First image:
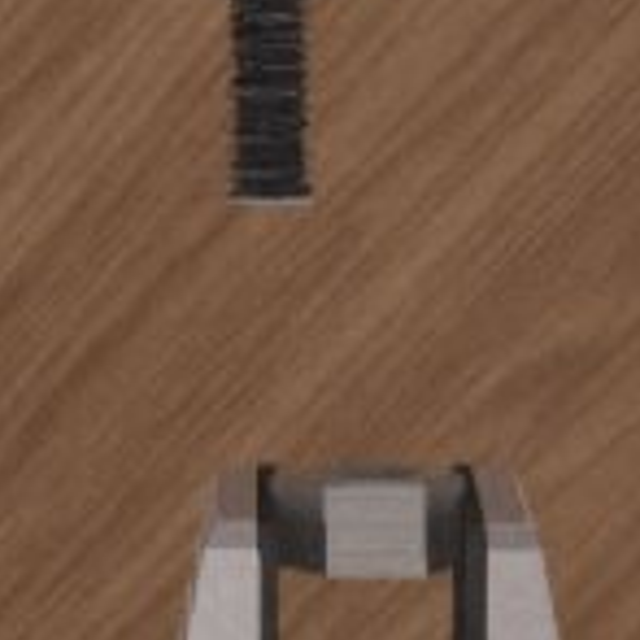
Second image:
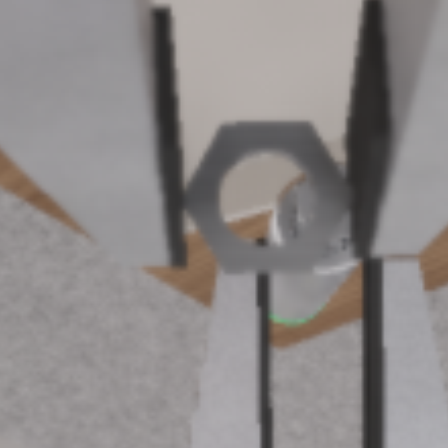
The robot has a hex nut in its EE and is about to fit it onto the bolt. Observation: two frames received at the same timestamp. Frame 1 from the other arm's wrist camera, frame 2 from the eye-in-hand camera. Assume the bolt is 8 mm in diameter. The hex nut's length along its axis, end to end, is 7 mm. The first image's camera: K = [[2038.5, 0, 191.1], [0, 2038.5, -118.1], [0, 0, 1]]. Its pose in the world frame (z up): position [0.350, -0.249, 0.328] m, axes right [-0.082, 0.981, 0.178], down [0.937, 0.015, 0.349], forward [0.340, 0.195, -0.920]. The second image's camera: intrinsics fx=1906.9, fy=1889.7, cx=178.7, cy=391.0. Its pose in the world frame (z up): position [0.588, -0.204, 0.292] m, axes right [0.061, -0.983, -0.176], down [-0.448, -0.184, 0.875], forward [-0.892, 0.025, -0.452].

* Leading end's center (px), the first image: (367, 472)
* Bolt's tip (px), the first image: (270, 202)
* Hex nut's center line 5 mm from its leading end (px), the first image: (369, 539)
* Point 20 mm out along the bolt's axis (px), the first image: (272, 457)
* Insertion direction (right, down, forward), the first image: [0.00, -1.00, 0.10]
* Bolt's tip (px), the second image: (334, 200)
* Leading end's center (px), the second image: (265, 200)
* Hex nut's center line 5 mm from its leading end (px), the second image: (267, 198)
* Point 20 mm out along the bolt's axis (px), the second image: (348, 173)
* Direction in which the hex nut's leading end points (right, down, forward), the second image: [0.02, -0.06, 1.00]
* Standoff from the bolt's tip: 20.8 mm
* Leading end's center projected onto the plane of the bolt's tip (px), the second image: (260, 226)
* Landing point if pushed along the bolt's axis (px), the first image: (364, 204)
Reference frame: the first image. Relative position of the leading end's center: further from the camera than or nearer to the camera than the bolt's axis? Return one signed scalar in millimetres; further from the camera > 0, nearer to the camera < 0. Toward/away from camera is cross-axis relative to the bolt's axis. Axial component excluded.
-2.0
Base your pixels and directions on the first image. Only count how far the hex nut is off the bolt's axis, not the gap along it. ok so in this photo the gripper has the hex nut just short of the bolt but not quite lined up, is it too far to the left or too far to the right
too far to the right
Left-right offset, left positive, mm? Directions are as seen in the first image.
-7.5 mm
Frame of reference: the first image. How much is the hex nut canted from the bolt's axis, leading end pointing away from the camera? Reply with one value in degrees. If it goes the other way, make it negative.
5
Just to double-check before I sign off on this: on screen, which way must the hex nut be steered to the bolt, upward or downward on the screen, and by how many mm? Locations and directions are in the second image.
Upward, 2.5 mm
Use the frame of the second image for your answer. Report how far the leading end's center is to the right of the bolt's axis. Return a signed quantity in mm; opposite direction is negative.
-7.3
